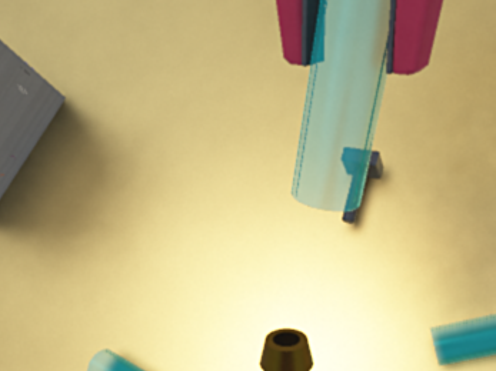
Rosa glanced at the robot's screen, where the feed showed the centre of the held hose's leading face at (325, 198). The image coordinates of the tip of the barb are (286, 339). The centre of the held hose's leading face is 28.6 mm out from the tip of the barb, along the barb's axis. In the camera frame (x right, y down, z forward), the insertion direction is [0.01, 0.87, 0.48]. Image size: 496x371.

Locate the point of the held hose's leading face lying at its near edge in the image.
(326, 211)

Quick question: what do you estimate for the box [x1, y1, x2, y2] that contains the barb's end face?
[264, 327, 308, 351]

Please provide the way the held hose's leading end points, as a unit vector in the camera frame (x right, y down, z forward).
[-0.14, 0.87, 0.48]

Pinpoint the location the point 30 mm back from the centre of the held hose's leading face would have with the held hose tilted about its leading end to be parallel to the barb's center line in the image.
(328, 53)

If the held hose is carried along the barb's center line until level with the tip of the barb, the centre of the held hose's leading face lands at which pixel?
(322, 311)

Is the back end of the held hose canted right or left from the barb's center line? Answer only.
Right

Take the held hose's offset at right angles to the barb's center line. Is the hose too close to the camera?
No.

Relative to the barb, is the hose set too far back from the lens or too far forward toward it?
Too far back from the lens, 12 mm.
